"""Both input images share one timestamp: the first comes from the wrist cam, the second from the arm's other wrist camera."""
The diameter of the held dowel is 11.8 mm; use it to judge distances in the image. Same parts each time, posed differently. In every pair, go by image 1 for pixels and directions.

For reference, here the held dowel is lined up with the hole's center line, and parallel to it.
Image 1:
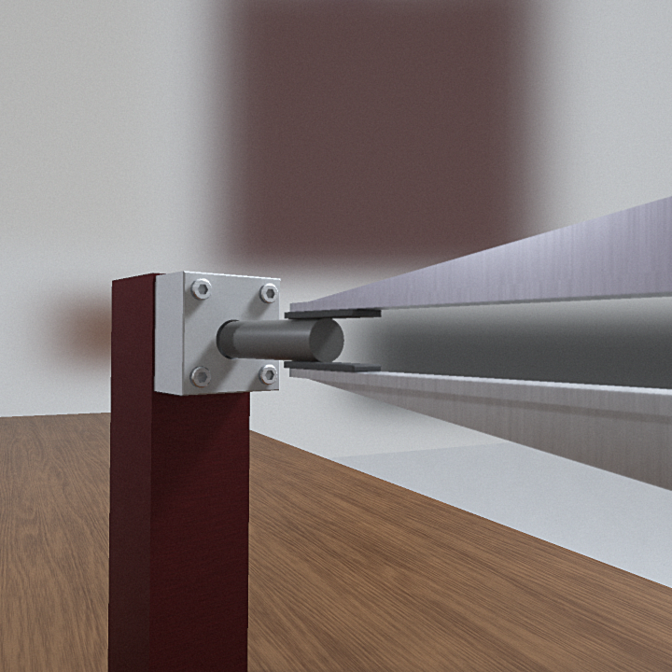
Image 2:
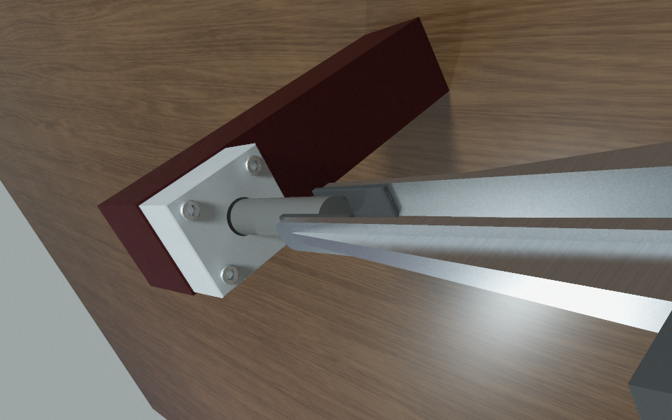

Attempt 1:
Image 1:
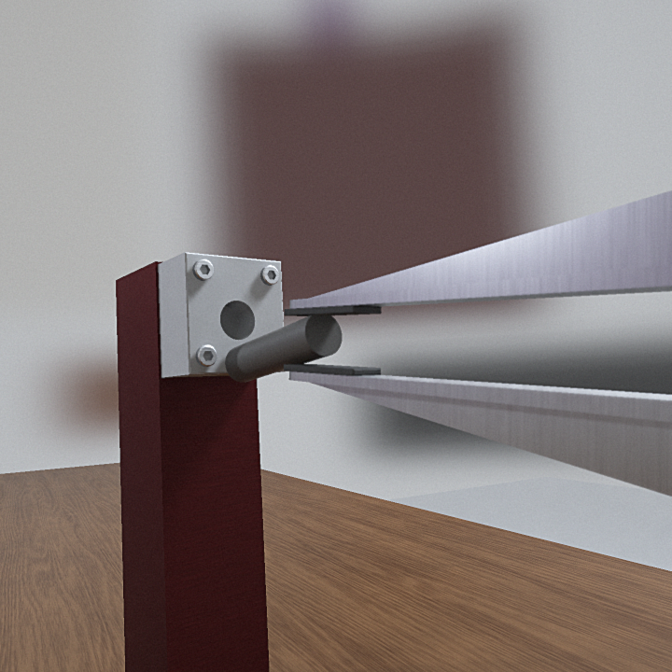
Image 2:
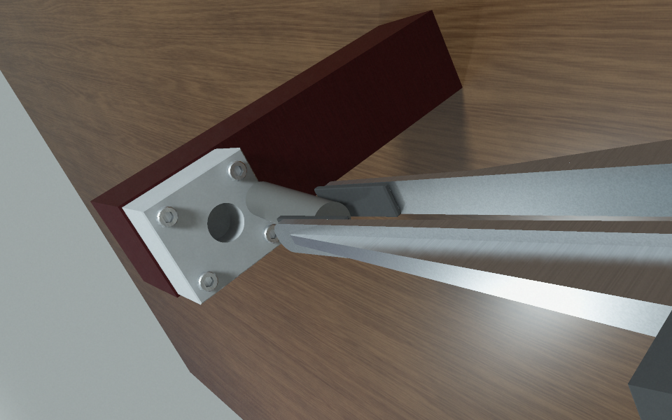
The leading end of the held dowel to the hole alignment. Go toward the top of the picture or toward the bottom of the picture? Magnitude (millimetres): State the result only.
up, 14.3 mm
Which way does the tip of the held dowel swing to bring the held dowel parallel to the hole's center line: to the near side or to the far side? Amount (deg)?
near side, 2°
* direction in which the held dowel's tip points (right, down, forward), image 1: [-0.57, 0.20, 0.79]

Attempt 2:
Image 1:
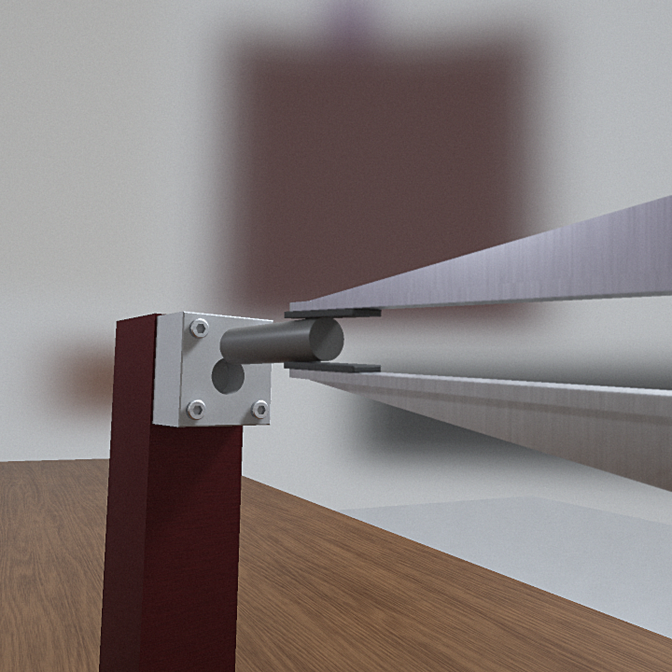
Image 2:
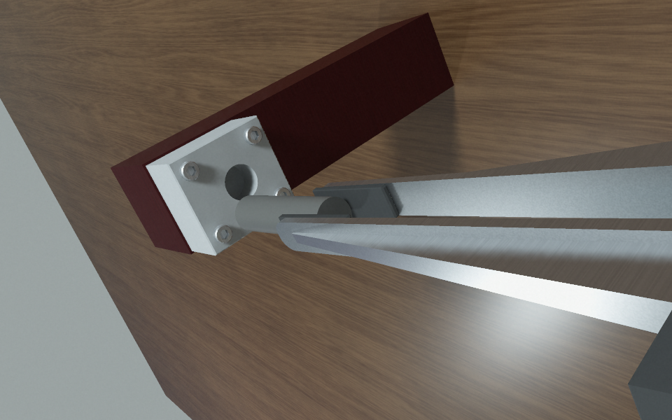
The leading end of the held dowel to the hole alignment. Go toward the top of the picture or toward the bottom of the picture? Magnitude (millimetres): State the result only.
down, 9.7 mm
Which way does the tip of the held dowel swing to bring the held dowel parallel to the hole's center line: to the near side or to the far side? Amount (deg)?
0°
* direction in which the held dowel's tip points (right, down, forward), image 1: [-0.63, 0.05, 0.78]

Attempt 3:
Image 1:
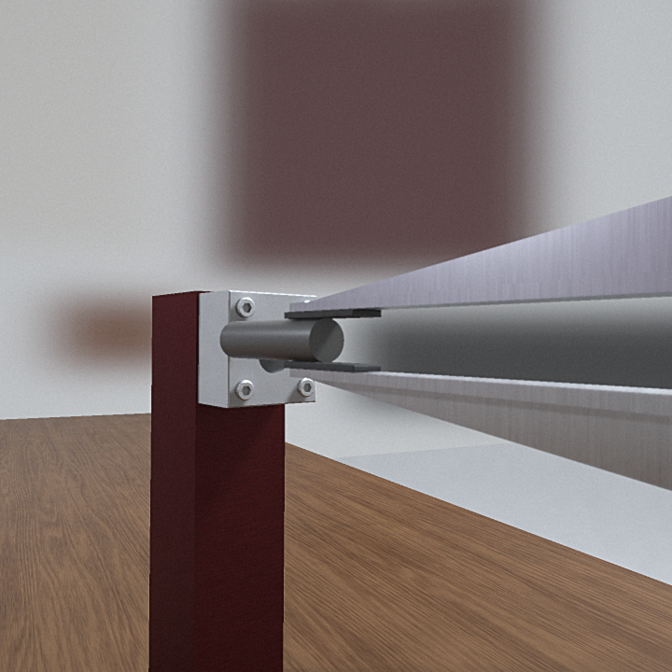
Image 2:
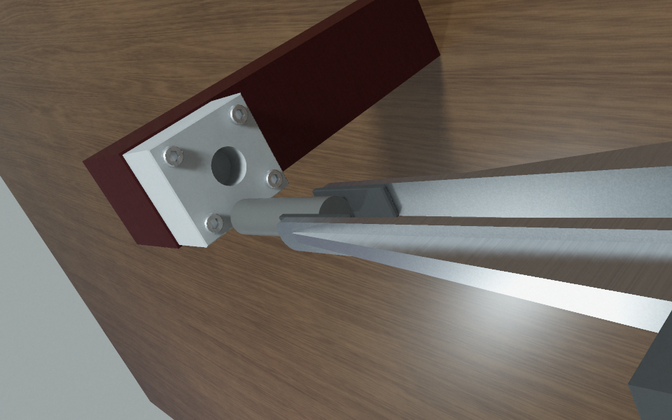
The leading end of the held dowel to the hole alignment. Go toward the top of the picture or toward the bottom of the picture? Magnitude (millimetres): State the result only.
down, 4.6 mm
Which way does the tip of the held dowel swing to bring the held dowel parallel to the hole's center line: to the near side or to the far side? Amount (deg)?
0°
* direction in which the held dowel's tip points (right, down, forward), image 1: [-0.63, 0.00, 0.78]
